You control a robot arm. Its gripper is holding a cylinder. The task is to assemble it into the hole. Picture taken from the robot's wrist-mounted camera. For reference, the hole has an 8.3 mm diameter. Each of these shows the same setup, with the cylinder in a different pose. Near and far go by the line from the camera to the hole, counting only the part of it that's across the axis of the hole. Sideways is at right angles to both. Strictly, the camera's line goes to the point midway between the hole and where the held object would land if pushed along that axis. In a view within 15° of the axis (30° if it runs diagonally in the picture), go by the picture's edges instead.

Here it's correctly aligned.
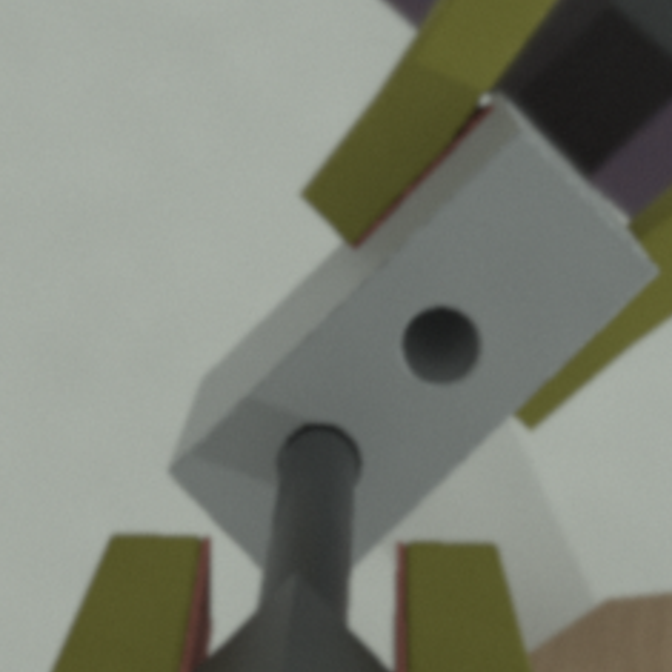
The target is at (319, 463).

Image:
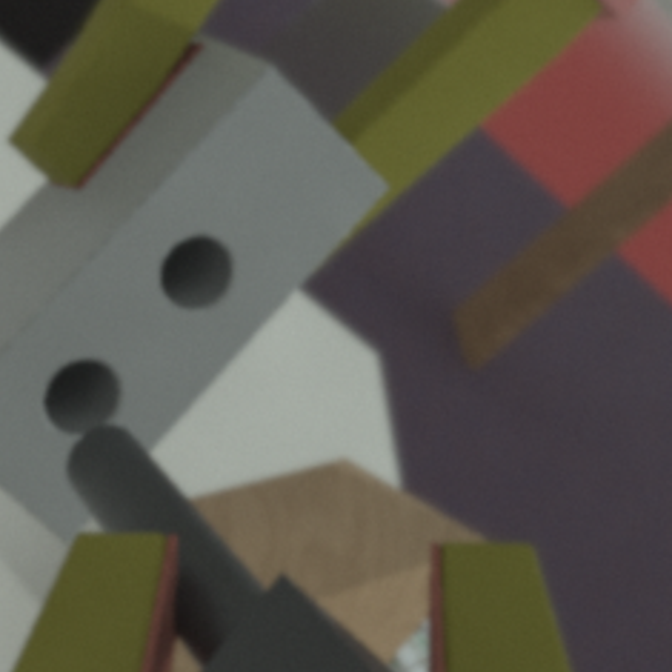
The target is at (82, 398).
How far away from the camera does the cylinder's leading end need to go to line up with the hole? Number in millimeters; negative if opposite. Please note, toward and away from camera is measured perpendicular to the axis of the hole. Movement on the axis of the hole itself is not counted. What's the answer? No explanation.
-2.9

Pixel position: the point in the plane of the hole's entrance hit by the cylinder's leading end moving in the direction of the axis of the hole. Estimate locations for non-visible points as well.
(83, 427)

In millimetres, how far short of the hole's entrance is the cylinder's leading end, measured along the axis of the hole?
9.2 mm

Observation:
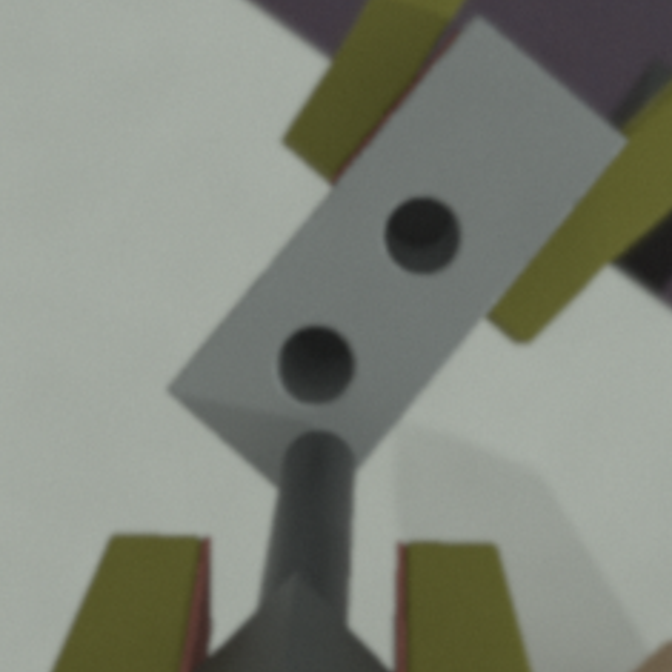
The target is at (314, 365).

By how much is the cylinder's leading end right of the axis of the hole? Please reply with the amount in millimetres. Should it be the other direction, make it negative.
0.6

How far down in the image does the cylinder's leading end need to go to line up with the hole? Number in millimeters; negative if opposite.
-10.0

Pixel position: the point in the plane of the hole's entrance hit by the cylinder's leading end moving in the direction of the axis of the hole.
(319, 463)

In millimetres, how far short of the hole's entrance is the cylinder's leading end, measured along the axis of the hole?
Can't tell exactly when looking along the axis: about 0 to 6 mm. A side view would help.

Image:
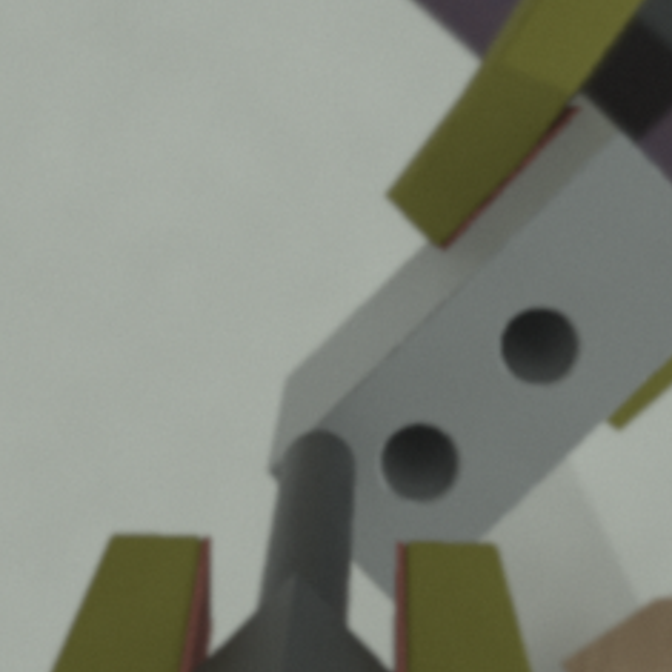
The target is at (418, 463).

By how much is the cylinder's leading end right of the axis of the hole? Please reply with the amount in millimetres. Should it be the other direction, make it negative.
-10.5

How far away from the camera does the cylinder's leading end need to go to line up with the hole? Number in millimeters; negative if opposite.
0.0

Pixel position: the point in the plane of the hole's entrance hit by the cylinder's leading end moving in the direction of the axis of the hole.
(319, 461)

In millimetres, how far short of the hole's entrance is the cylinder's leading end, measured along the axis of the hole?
1.0 mm

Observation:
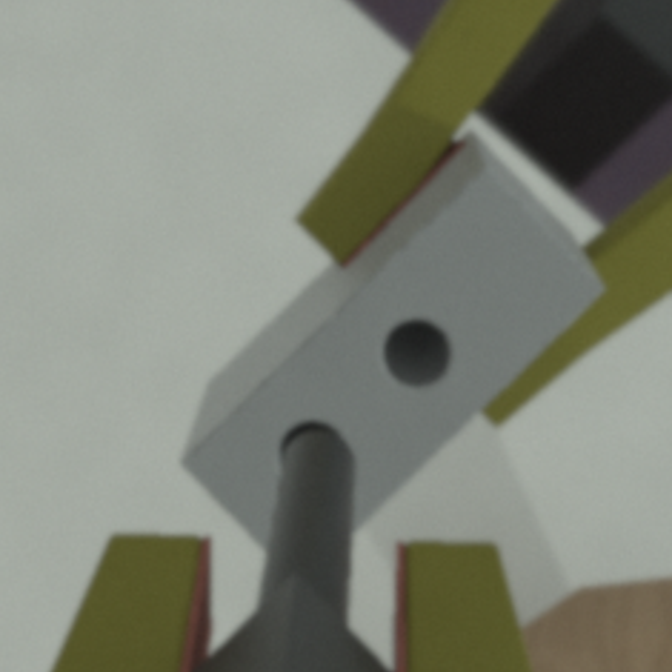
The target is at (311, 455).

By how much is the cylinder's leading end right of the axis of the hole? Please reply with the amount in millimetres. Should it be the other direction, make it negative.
0.9

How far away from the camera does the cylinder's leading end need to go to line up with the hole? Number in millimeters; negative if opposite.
8.4

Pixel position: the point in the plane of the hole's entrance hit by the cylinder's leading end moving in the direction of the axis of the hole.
(327, 387)

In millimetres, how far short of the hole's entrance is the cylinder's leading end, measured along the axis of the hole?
26.3 mm
